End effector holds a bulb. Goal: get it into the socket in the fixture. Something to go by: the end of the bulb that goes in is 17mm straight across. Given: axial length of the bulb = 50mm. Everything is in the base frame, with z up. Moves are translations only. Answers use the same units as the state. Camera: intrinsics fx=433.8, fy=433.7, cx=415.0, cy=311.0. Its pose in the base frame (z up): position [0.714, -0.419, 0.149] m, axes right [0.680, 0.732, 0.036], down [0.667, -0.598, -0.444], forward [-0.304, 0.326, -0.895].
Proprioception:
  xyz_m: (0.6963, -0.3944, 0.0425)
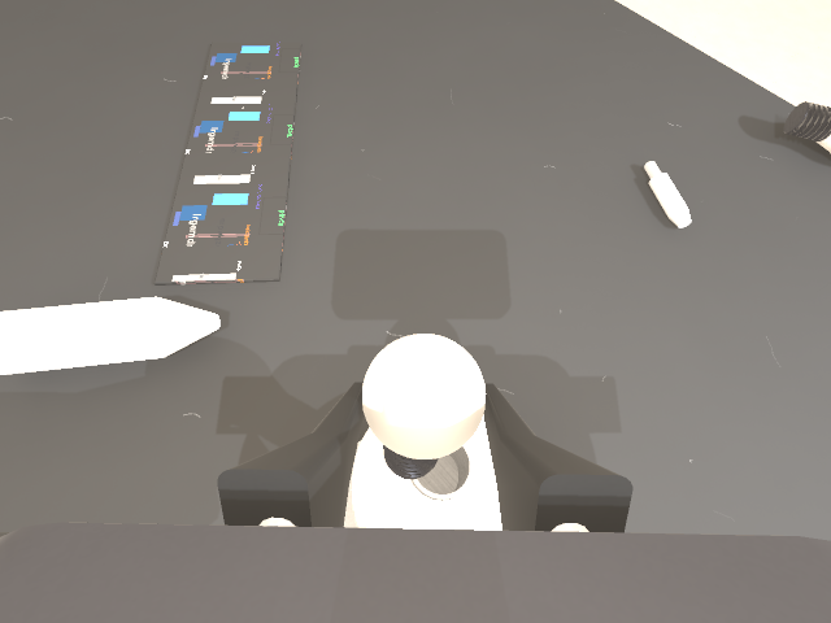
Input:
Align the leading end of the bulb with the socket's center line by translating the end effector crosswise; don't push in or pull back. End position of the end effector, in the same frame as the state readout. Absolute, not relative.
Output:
(0.7048, -0.3878, 0.0417)
